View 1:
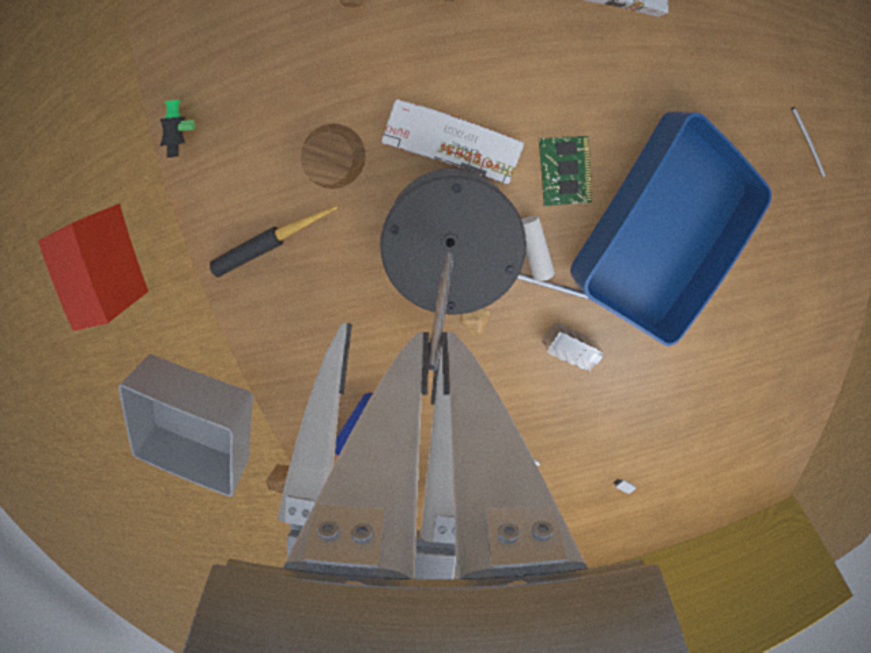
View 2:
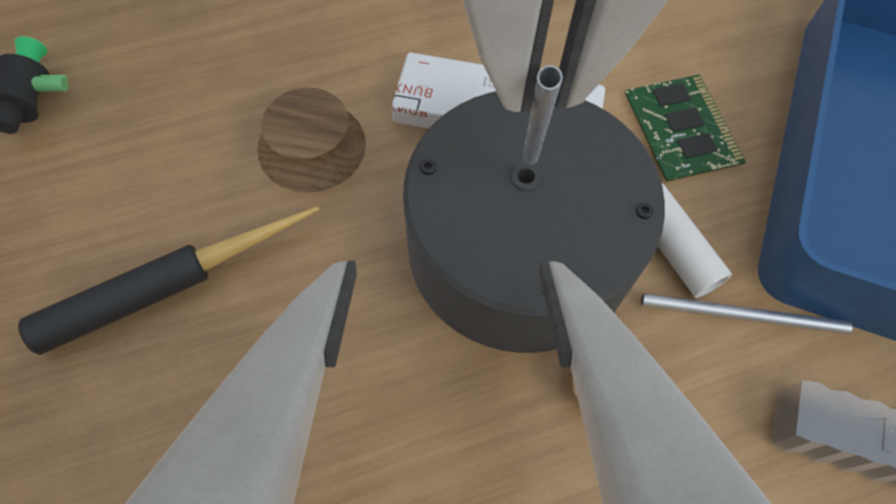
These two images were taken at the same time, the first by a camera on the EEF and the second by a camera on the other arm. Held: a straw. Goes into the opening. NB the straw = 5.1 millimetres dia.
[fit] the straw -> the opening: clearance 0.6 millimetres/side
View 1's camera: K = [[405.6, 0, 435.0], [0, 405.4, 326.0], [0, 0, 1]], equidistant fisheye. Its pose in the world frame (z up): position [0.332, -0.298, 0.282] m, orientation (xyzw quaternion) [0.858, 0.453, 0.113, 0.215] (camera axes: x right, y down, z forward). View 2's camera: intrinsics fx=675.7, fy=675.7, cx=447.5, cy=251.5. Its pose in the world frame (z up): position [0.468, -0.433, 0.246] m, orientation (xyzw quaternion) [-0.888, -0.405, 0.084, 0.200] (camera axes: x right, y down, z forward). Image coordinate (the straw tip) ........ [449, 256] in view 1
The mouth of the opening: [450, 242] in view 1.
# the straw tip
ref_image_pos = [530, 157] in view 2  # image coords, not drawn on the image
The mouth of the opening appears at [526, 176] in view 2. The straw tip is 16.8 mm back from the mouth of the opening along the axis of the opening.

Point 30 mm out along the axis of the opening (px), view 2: [537, 124]

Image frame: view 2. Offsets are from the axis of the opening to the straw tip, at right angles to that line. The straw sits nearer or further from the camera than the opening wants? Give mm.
Nearer, 3.4 mm.

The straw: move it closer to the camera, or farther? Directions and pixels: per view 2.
Farther
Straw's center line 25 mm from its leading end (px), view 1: [444, 285]
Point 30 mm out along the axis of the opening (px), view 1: [452, 258]
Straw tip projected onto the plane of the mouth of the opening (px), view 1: [448, 247]

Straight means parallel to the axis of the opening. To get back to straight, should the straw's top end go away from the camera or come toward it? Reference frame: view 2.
Away

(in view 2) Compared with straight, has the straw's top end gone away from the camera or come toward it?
Toward
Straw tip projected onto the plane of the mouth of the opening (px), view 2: [524, 184]
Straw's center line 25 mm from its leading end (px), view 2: [534, 138]
